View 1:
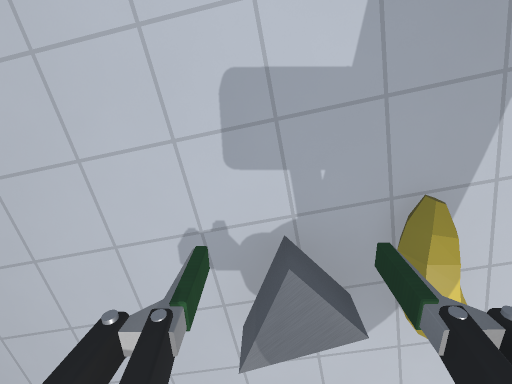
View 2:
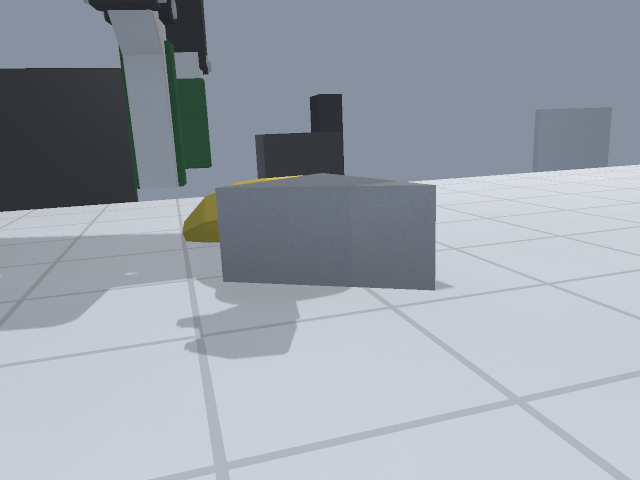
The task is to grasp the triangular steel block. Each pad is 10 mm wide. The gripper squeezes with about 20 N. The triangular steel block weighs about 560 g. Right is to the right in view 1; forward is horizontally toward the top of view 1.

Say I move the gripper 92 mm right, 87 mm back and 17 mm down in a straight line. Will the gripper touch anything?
Yes
